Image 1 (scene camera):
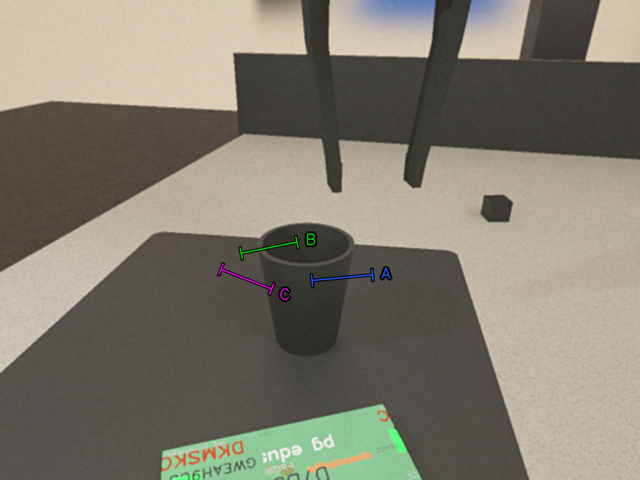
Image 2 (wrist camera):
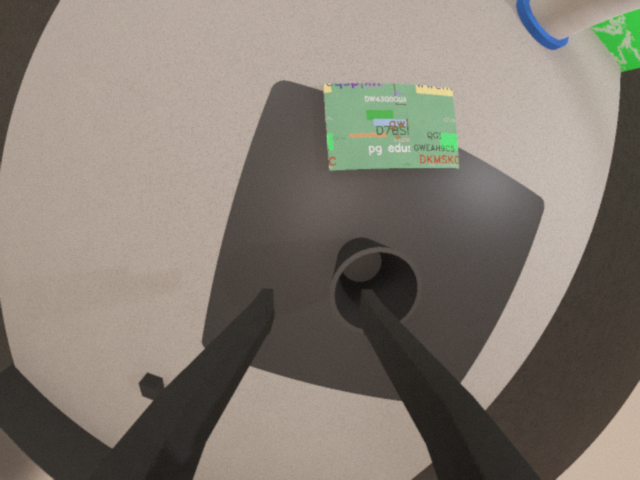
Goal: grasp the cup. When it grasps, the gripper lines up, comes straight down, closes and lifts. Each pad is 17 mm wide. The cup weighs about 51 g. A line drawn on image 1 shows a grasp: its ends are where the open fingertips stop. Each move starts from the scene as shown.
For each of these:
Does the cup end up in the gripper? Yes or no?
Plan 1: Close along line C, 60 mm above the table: No
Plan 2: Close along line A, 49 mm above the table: Yes
